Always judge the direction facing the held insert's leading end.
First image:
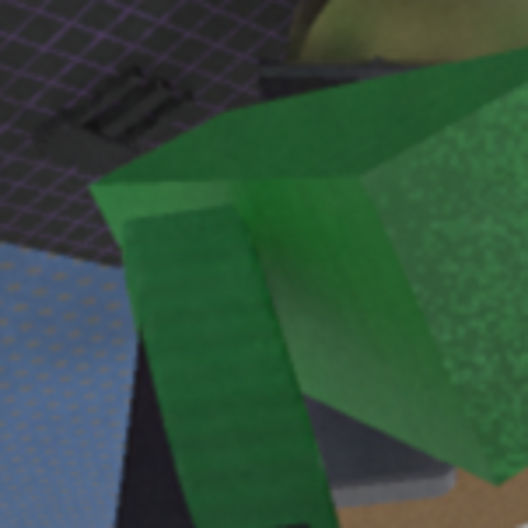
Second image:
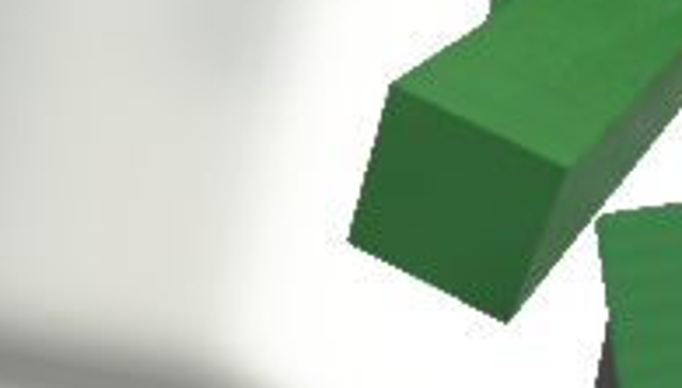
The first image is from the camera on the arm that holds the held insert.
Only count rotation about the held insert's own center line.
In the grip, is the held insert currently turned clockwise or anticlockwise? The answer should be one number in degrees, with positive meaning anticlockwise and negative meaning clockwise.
-20
